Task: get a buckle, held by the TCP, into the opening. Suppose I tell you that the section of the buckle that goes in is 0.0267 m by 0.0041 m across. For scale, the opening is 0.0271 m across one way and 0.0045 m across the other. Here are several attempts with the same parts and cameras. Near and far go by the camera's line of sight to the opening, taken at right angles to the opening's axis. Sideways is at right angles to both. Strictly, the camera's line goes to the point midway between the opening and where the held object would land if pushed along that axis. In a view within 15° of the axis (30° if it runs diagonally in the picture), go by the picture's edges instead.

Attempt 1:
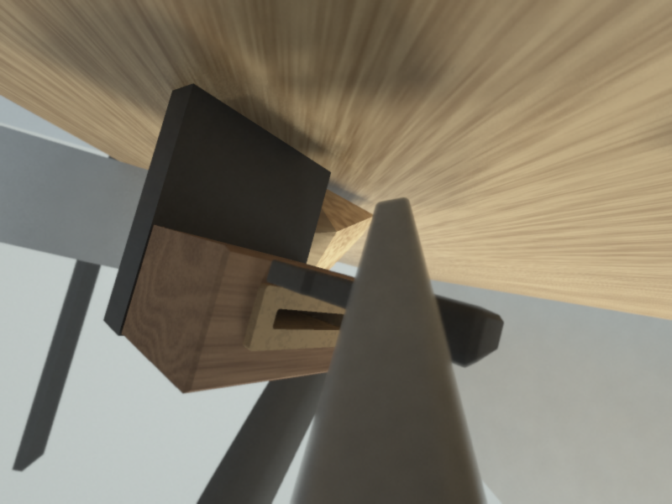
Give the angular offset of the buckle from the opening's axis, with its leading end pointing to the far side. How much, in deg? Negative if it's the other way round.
-6
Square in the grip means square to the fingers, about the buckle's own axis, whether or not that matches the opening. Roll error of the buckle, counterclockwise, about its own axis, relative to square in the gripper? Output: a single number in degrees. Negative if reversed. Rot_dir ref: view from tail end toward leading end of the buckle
29
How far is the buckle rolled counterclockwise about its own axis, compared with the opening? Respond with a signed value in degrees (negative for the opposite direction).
-1
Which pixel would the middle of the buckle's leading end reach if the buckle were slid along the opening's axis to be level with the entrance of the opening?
[292, 273]
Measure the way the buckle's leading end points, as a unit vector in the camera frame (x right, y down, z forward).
[-0.82, -0.20, 0.54]

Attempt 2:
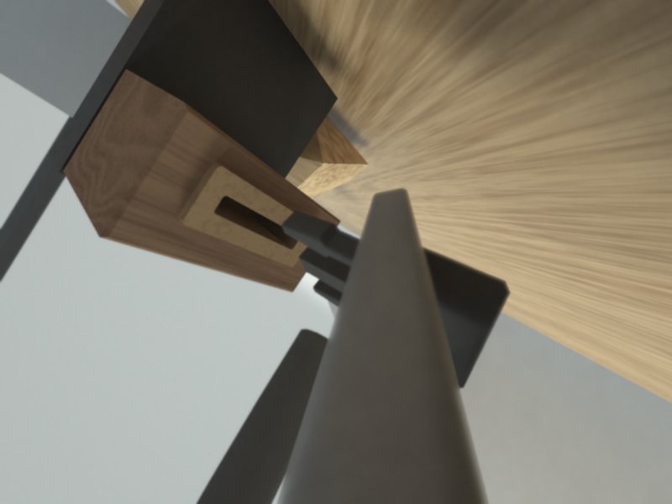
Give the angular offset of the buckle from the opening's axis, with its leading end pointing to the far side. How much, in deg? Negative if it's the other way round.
-4
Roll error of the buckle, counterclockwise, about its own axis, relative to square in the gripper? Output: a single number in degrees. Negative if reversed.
0
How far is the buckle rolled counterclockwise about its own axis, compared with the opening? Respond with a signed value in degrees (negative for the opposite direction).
-24
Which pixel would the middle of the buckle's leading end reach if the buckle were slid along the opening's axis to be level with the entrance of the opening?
[260, 218]
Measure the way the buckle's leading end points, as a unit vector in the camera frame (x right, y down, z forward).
[-0.79, -0.39, 0.48]

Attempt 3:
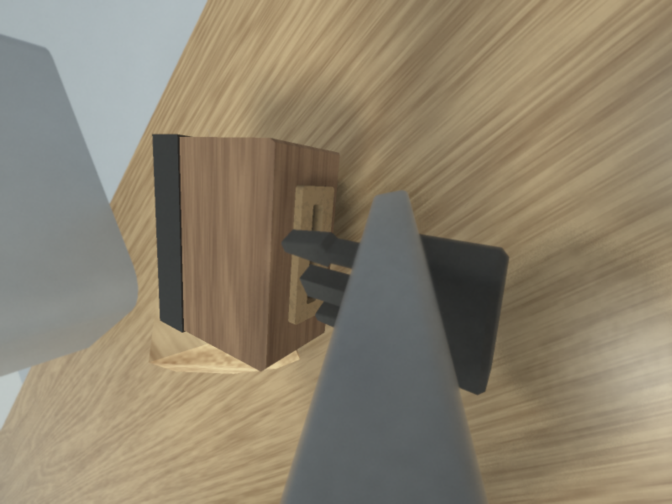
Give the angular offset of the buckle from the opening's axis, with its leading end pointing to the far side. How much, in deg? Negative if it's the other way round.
0
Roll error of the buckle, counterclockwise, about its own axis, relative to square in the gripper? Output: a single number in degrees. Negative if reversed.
-7
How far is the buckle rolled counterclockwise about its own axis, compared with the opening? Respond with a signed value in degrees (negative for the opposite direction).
34
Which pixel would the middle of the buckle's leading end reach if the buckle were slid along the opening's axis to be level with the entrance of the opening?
[268, 267]
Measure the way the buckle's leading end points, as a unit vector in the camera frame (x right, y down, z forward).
[-0.83, -0.19, 0.52]

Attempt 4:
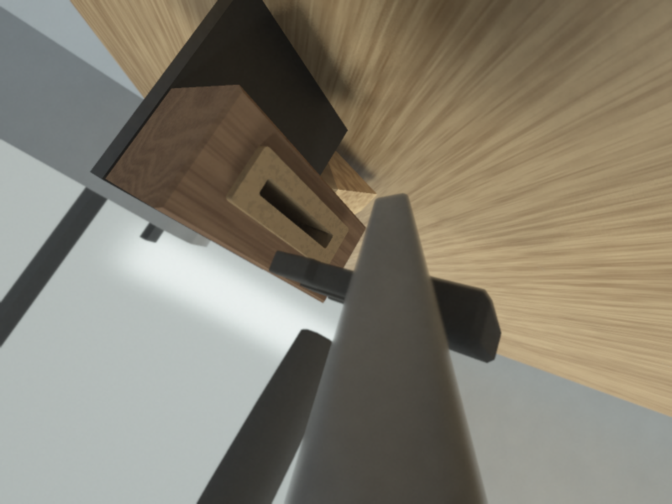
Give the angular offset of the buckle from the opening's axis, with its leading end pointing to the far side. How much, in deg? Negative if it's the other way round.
-6
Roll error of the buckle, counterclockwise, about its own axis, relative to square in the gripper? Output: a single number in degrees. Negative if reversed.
20
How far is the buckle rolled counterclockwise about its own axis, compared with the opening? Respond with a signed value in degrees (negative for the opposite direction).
4
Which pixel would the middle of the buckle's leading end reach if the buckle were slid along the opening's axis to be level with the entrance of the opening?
[270, 258]
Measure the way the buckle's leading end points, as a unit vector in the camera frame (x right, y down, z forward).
[-0.82, -0.20, 0.54]

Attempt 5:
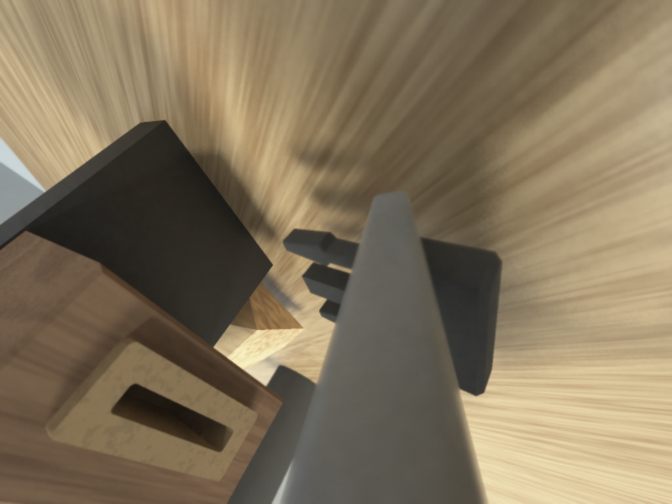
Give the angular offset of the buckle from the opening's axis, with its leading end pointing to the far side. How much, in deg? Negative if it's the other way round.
1
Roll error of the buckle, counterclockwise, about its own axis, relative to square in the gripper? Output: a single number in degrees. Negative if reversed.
-5
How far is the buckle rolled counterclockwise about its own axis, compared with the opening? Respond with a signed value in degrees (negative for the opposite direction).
-5
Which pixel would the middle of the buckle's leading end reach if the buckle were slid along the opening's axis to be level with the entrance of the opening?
[287, 271]
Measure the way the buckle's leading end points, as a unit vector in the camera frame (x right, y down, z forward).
[-0.80, -0.21, 0.56]

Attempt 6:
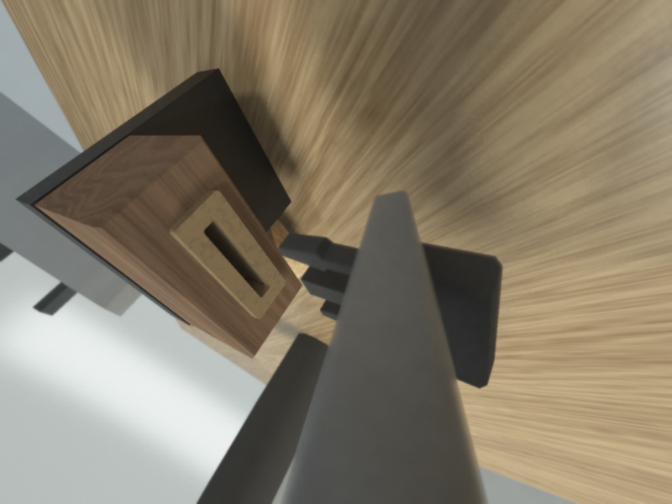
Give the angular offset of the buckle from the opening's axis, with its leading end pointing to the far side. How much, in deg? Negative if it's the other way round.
0
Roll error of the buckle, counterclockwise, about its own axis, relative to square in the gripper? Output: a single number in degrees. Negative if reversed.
0
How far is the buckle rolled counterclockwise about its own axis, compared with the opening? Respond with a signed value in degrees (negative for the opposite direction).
0
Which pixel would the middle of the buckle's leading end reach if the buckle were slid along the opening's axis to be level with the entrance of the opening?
[236, 255]
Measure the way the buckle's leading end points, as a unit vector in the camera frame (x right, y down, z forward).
[-0.82, -0.20, 0.54]
